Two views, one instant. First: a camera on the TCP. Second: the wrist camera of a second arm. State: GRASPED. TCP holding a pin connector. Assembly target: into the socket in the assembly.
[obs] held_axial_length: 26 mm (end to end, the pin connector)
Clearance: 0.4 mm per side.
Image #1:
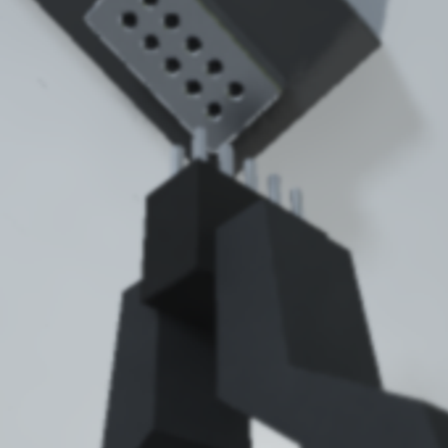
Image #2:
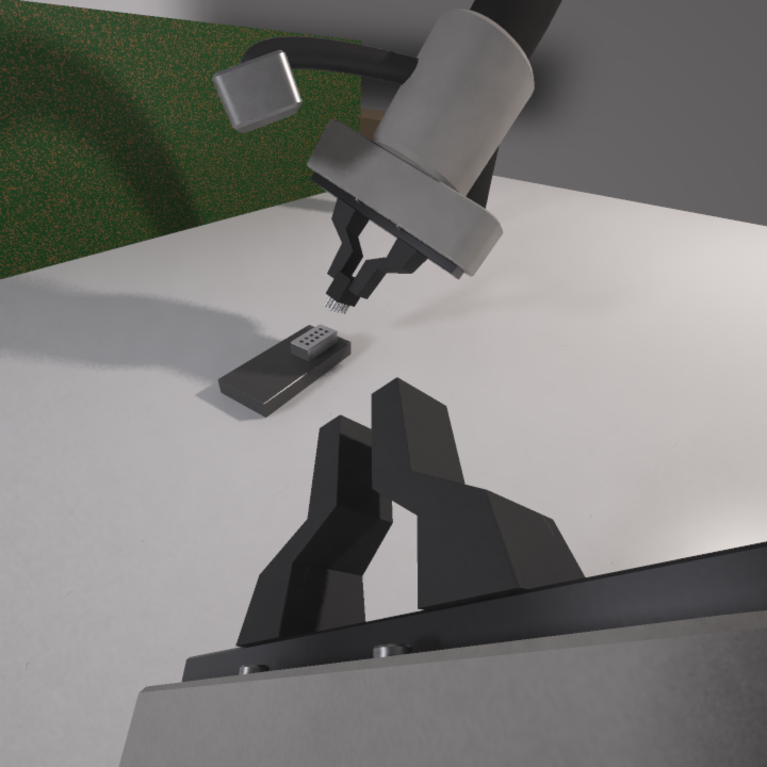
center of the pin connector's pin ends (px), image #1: (238, 171)
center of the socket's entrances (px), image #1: (182, 55)
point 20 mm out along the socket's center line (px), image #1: (149, 73)
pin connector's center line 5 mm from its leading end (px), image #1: (239, 197)
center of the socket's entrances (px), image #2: (314, 336)
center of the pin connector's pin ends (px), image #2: (334, 310)
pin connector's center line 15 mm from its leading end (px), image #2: (345, 292)
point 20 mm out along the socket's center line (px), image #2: (313, 310)
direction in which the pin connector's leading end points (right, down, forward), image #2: [-0.54, 0.80, 0.27]
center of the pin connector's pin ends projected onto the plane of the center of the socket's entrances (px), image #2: (334, 326)
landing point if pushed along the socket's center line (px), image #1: (251, 150)
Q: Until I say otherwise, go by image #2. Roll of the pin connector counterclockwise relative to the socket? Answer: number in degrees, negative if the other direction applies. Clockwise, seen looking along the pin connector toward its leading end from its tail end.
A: 0
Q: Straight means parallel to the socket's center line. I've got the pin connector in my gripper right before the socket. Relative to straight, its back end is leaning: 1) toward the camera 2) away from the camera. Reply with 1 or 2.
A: 2
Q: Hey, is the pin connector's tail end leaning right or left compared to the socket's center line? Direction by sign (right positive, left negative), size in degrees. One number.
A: 32
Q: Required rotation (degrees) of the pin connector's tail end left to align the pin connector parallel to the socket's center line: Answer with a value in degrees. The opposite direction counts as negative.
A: 32
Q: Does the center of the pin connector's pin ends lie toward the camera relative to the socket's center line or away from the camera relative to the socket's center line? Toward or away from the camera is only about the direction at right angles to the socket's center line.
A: away
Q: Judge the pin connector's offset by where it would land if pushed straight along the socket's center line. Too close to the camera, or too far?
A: Too far.
